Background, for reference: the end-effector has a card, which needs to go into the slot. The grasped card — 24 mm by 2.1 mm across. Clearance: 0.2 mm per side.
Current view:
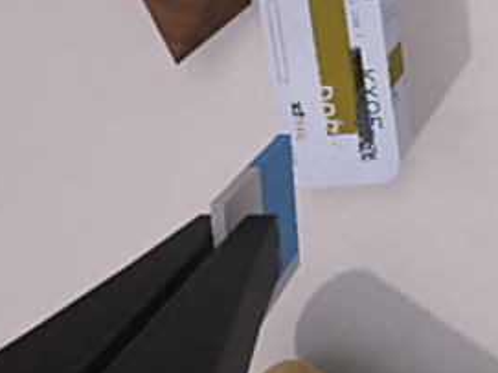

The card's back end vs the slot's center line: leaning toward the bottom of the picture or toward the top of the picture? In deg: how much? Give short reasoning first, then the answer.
Leading end at [289, 199]
10 mm back along its center line: [272, 222]
If it were straight, that would be at [271, 222]
The difference has a component of 0.1 px toward the bottom of the picture
At about 5.74 px/mm, that's 0.1 / 5.74 = 0.0 mm
Its back end leans asin(0.0 / 10) = 0° that way
Answer: 0°
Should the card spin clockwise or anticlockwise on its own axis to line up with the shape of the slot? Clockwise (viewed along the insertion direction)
anticlockwise
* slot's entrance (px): [361, 97]
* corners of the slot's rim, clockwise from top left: [349, 49], [359, 48], [372, 144], [363, 145]
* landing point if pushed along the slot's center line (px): [373, 93]
